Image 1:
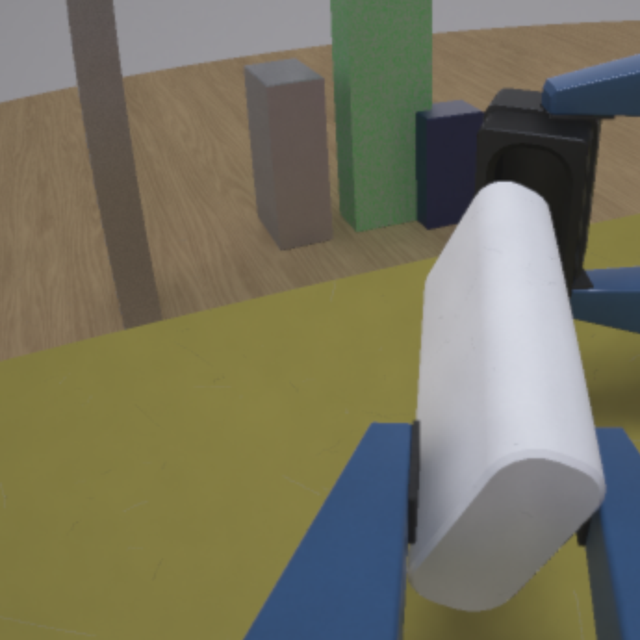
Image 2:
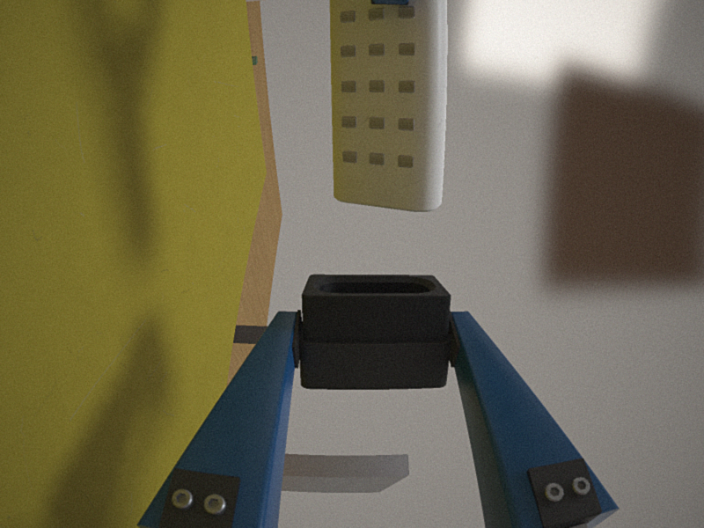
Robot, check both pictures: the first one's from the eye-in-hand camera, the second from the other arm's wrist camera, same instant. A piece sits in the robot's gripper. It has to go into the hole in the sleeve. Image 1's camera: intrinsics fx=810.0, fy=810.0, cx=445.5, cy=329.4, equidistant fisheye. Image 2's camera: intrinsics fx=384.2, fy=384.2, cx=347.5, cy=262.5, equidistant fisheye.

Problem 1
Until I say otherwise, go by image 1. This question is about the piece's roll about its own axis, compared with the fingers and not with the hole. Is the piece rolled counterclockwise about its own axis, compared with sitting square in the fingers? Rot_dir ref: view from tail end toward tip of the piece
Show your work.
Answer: Across its tip, its midline runs from [454, 237] to [516, 266]
Square in the fingers, that would run from [450, 251] to [521, 253]
So it's rolled about 26° clockwise
Answer: No

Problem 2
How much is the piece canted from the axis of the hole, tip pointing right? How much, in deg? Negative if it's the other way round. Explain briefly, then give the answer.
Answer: Tip at [485, 252]
50 mm back along its center line: [493, 380]
If it were straight, that would be at [433, 370]
The difference has a component of 59.4 px right
At about 5.21 px/mm, that's 59.4 / 5.21 = 11.4 mm
Its tail end leans asin(11.4 / 50) = 13° that way, so its tip points left
Answer: -13

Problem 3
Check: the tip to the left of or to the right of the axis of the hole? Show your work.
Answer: Tip at [485, 252], hole at [526, 219]
Gap along the axis ≈ 29.9 mm
Pushed straight in, it lands at [507, 202]
Its miss has a component of 23.2 px left
Scale that way ≈ 3.63 px/mm
Offset = 23.2 / 3.63 = 6.4 mm
Answer: Left

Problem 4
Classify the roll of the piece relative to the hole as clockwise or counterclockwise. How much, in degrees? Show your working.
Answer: Across its tip, its midline runs from [454, 237] to [516, 266]
Matched to the hole, that would run from [450, 251] to [521, 253]
So it's rolled about 26° clockwise
Answer: 26° clockwise

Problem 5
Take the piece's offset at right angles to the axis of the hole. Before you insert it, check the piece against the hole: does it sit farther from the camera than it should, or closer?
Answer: Closer

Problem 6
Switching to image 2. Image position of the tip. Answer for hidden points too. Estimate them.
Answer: [386, 200]

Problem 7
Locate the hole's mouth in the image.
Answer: [374, 284]

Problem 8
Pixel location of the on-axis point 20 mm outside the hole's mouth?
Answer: [375, 229]

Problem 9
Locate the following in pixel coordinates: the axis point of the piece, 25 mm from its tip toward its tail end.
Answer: [387, 132]

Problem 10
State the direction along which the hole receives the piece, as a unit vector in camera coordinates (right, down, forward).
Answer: [-0.01, 0.98, 0.21]

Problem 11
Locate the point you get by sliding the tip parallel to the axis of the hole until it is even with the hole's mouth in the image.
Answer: [384, 280]
